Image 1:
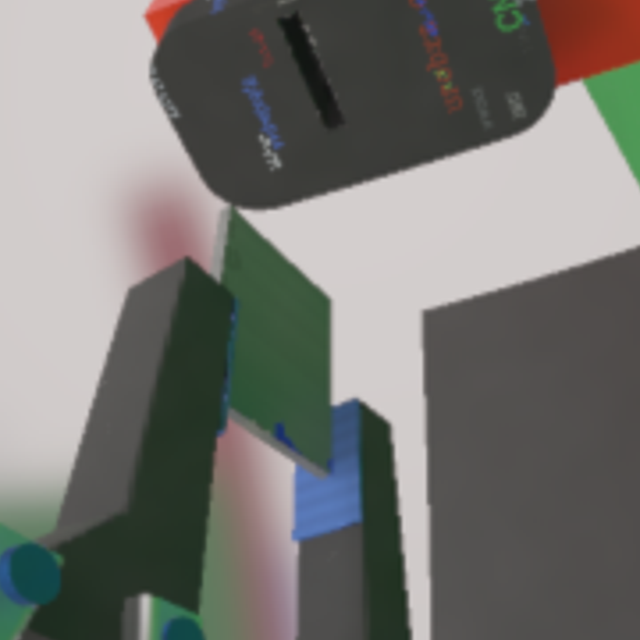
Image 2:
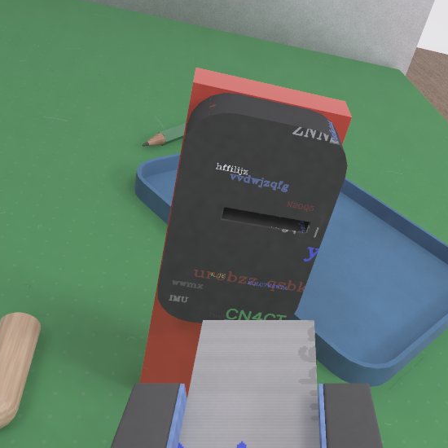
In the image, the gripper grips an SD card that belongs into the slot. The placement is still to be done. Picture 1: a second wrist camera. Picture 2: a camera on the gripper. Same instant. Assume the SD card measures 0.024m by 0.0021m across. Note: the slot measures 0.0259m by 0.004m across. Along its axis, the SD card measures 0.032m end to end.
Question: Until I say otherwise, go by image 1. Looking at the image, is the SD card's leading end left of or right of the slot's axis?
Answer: left

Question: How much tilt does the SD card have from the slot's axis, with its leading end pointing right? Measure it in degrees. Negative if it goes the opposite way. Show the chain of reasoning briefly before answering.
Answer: Leading end at (278, 256)
30 mm back along its center line: (267, 425)
If it were straight, that would be at (257, 413)
The difference has a component of 11.3 px right
At about 8.31 px/mm, that's 11.3 / 8.31 = 1.4 mm
Its rear end leans asin(1.4 / 30) = 3° that way, so its leading end points left
Answer: -3

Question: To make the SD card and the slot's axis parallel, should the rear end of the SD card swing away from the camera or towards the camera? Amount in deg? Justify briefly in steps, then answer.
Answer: If it were straight, the SD card would be seen about 40° from end-on
It's seen about 44° from end-on
Its rear end leans 44 - 40 = 4° away from the camera, so its leading end points towards the camera
Answer: towards, 4°

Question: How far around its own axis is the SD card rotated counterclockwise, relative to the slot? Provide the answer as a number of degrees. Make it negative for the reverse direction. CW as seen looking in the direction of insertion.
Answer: 15

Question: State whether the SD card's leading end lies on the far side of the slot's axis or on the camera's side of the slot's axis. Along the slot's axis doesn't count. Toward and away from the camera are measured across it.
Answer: far side

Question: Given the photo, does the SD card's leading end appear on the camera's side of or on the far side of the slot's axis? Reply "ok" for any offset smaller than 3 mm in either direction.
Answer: far side
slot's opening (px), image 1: (313, 74)
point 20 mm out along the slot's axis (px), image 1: (307, 126)
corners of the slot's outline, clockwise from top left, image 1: (278, 19), (297, 12), (346, 125), (327, 131)
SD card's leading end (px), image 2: (258, 323)
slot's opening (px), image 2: (266, 220)
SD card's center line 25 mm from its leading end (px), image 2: (251, 423)
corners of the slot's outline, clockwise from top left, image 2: (224, 207), (309, 222), (305, 233), (221, 219)
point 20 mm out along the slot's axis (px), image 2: (269, 264)
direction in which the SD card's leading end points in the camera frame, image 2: [0.00, -0.53, 0.85]
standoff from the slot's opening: 47.1 mm
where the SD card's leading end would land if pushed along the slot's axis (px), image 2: (253, 204)
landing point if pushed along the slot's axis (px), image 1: (299, 102)
